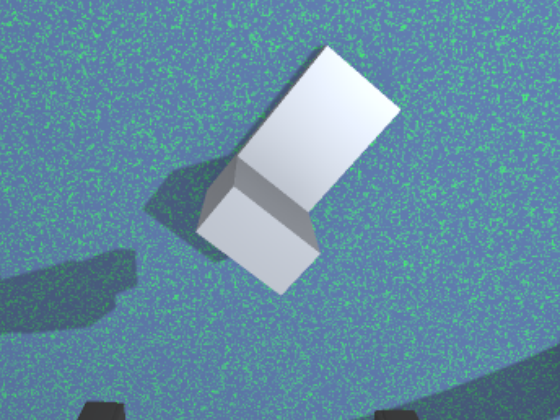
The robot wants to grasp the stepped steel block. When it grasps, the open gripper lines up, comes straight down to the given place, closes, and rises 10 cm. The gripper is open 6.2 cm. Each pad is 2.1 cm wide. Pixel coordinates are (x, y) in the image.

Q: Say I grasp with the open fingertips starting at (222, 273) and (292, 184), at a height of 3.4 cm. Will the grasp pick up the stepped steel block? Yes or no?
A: Yes
